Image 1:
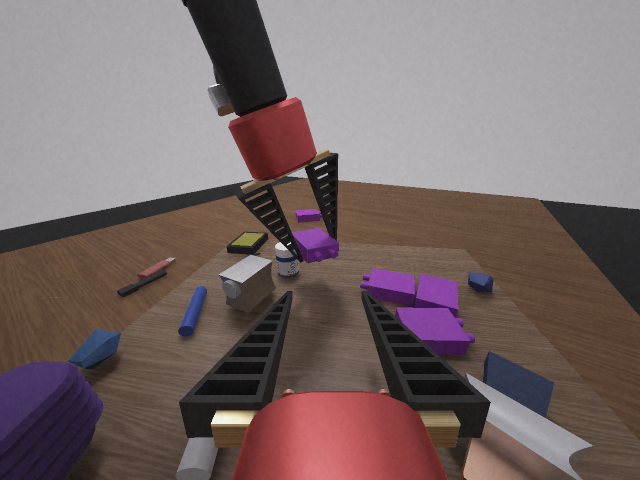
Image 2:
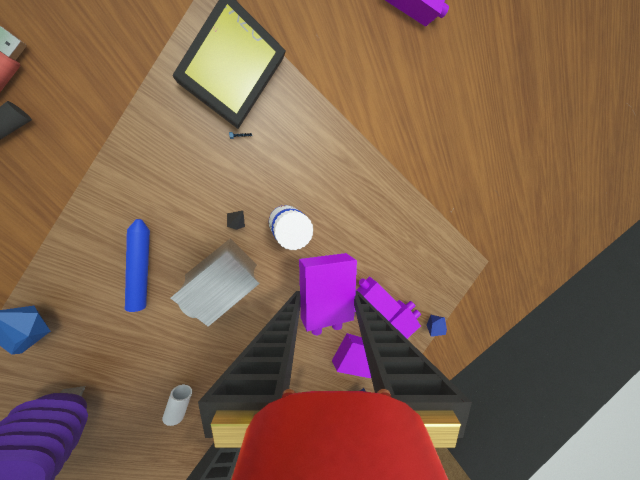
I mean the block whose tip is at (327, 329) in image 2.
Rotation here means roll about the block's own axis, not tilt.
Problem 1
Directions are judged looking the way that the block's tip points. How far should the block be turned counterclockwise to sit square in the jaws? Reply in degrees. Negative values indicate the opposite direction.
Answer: -20
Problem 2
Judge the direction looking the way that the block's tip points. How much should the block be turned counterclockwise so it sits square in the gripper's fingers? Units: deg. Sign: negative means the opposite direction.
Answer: -20
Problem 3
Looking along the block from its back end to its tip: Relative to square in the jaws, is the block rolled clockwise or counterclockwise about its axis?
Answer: Counterclockwise
